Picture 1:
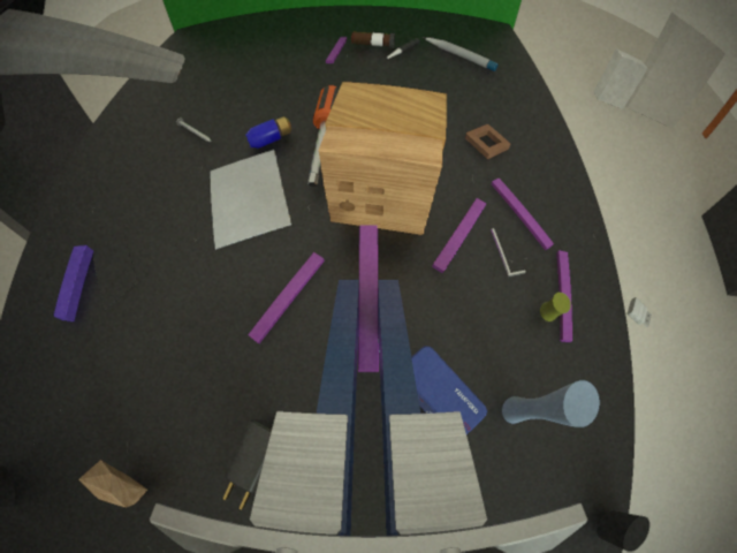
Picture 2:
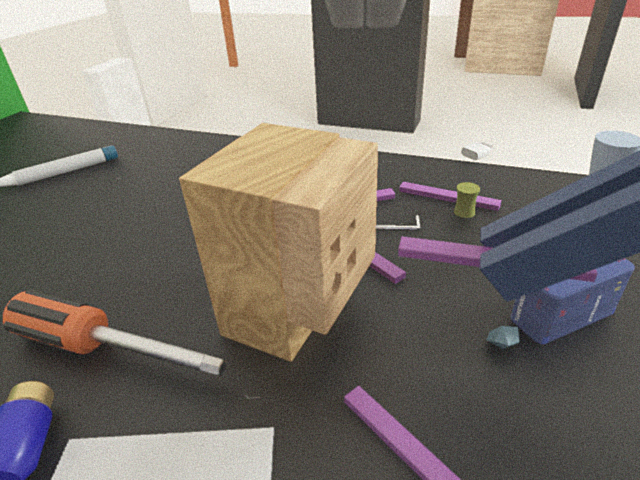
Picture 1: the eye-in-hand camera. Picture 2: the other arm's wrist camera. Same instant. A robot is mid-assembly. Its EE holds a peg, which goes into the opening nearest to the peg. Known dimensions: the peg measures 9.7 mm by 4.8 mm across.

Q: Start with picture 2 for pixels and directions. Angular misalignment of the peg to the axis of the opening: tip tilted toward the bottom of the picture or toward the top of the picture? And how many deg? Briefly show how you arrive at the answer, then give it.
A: Tip at x=400, y=246
50 mm back along its center line: x=516, y=261
If it were straight, that would be at x=515, y=273
The difference has a component of 12.2 px toward the top of the picture
At about 2.36 px/mm, that's 12.2 / 2.36 = 5.2 mm
Its back end leans asin(5.2 / 50) = 6° that way, so its tip points toward the bottom of the picture
Answer: down, 6°
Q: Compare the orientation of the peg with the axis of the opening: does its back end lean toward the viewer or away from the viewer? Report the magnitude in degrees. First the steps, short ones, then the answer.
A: If it were straight, the peg would be seen about 77° from end-on
It's seen about 85° from end-on
Its back end leans 85 - 77 = 8° away from the viewer, so its tip points toward the viewer
Answer: away, 8°
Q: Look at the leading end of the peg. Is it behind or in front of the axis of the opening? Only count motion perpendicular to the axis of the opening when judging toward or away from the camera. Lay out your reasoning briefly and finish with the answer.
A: Picture 2: tip at x=400, y=246, opening at x=351, y=228
Picture 1: tip at x=368, y=227, opening at x=374, y=190
Let g be the gap along the axis, d the offset away from picture 2's camera, and s the offset downward in picture 2
s ≈ 3.0 mm
In picture 2 it looks 23.7 mm out along the axis: 0.95 g + 0.33 d = 23.7
In picture 1 it looks 0.6 mm across the axis (right is positive): 0.86 d - 0.52 s = 0.6
Solving: g = 24.1 mm, d = 2.5 mm
Answer: behind
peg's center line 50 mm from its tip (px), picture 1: x=368, y=312
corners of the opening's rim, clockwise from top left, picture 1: x=365, y=185, x=384, y=188, x=383, y=194, x=365, y=192
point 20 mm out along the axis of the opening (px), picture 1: x=369, y=217
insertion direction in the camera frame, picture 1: [0.17, -0.90, 0.39]
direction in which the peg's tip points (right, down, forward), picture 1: [0.00, -0.92, 0.40]
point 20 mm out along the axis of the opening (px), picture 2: x=391, y=237
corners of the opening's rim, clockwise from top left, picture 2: x=355, y=216, x=355, y=227, x=346, y=239, x=346, y=229
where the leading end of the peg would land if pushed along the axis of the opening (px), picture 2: x=351, y=234
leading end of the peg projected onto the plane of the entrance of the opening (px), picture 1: x=375, y=194
